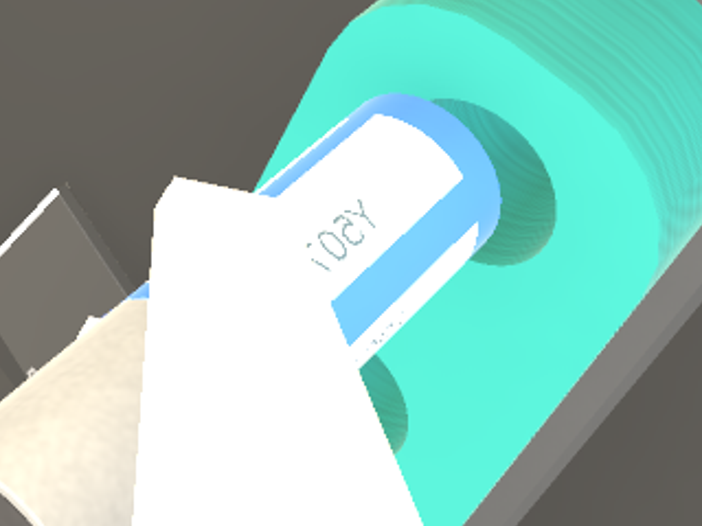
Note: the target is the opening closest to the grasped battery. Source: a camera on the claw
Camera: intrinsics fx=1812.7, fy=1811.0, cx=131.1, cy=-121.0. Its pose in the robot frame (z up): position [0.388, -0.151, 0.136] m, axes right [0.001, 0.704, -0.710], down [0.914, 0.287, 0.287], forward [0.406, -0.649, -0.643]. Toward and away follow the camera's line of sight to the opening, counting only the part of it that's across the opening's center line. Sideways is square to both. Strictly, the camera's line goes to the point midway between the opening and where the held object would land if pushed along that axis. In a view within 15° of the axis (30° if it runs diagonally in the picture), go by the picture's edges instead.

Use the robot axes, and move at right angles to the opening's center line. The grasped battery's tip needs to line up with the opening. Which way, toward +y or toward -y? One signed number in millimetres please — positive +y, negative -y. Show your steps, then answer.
Move toward the bottom of the picture ≈ 3.1 mm, along [0.55, 0.83, -0.13]
Move away from the viewer ≈ -0.3 mm, along [0.84, -0.55, 0.02]
y: 3.1 × 0.83 + -0.3 × -0.55 = 2.7 mm
So: +2.7
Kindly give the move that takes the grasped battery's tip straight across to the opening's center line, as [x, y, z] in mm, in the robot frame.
[1.4, 2.8, -0.4]
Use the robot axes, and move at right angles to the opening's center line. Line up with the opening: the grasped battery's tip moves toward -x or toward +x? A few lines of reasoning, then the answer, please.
Move toward the bottom of the picture ≈ 3.1 mm, along [0.55, 0.83, -0.13]
Move away from the viewer ≈ -0.3 mm, along [0.84, -0.55, 0.02]
x: 3.1 × 0.55 + -0.3 × 0.84 = 1.5 mm
So: +x
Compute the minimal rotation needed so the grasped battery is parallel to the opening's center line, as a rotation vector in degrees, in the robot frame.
[-1, 0, 0]
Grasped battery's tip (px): (423, 172)
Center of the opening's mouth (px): (470, 183)
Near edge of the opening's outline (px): (521, 134)
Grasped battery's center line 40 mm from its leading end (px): (97, 467)
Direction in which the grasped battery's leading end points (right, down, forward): [0.63, -0.37, 0.68]
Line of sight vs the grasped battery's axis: 45°
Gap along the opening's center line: 2.7 mm
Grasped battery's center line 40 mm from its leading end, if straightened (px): (105, 470)
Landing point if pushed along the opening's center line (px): (440, 156)
